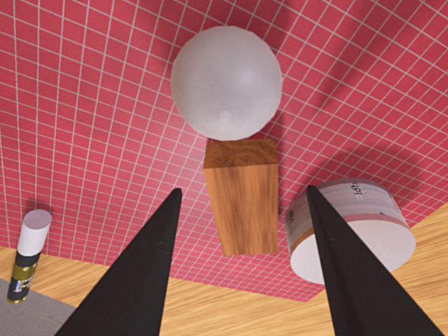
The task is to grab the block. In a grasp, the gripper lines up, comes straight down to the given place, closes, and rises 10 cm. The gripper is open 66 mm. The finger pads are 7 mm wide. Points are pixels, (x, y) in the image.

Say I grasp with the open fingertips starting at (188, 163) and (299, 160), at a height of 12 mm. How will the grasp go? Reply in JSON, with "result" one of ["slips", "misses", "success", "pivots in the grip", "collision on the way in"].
{"result": "success"}
